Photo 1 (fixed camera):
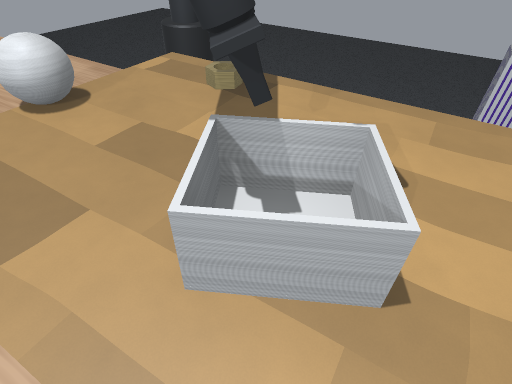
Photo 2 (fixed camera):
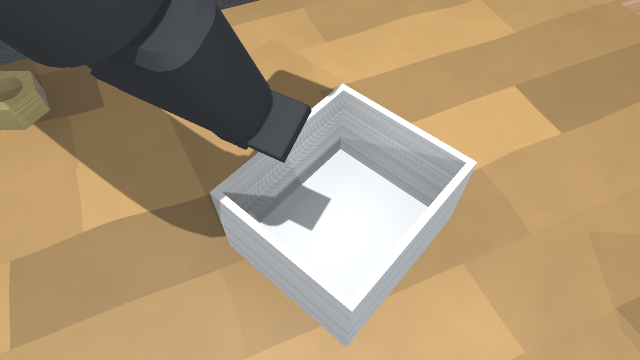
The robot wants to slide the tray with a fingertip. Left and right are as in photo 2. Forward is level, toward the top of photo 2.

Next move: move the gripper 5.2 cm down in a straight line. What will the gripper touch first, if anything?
The tray
